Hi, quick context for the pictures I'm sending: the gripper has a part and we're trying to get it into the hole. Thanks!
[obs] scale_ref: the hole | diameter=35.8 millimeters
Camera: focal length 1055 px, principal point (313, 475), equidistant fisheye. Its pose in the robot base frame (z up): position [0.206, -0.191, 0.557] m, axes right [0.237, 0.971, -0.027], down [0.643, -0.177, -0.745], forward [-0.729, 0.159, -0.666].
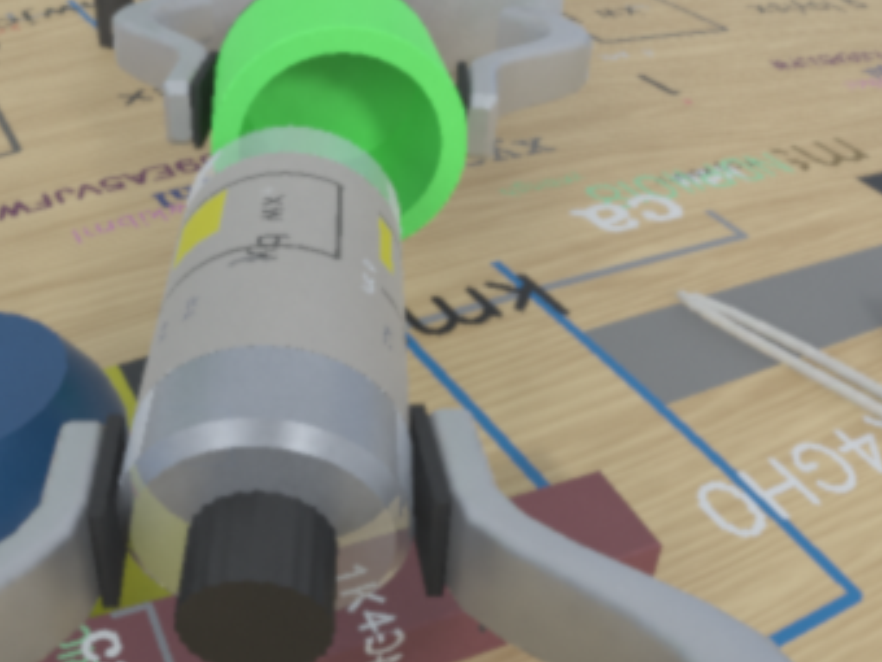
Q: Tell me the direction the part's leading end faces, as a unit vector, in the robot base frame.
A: [-0.96, 0.27, 0.07]
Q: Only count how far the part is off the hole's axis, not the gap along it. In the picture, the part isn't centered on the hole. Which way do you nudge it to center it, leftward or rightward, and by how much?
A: Rightward, 9.3 mm
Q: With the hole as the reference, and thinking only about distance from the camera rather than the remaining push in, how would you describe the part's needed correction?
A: Closer to the camera
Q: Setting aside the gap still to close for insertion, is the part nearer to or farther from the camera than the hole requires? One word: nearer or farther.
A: farther
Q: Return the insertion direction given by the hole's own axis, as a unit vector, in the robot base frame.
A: [-0.98, 0.18, 0.00]
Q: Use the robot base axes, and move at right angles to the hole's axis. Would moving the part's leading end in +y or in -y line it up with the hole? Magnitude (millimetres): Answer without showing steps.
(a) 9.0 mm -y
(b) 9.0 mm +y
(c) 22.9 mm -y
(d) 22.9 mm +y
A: b
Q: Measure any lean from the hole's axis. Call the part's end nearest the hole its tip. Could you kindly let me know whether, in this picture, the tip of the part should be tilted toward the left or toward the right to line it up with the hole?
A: The tip should be tilted toward the left.
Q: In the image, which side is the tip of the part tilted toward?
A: Right
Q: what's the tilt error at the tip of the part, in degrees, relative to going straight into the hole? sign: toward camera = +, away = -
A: +3°
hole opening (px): (340, 147)
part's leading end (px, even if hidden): (293, 214)
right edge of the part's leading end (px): (386, 207)
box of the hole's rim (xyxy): [238, 53, 441, 235]
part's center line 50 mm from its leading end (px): (272, 430)
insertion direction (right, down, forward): [-0.06, -0.66, 0.75]
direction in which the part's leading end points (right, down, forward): [0.04, -0.71, 0.70]
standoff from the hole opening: 21.4 mm
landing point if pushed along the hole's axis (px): (288, 158)
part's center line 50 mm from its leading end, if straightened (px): (310, 408)
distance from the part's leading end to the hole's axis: 9.3 mm
